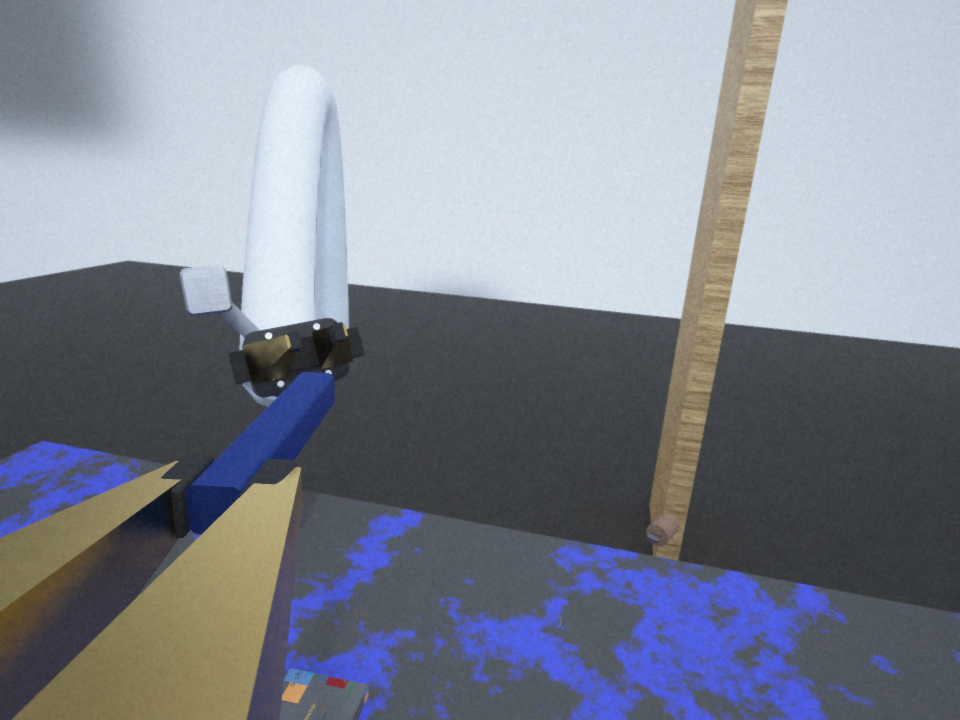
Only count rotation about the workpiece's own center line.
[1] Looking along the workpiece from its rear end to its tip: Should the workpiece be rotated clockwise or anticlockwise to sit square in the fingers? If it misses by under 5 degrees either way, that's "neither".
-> neither

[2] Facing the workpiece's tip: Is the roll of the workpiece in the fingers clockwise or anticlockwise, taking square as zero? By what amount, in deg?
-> 0 degrees

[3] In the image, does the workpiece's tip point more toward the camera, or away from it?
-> Away
